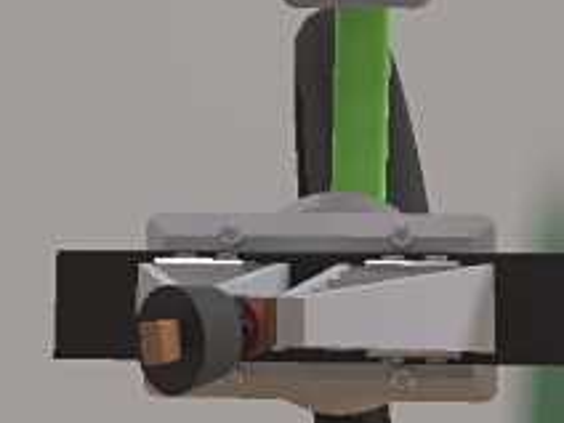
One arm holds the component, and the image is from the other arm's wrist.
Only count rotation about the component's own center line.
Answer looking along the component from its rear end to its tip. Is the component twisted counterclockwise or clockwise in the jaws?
Clockwise
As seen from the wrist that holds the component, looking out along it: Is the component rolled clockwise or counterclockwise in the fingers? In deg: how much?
Clockwise, 7 degrees
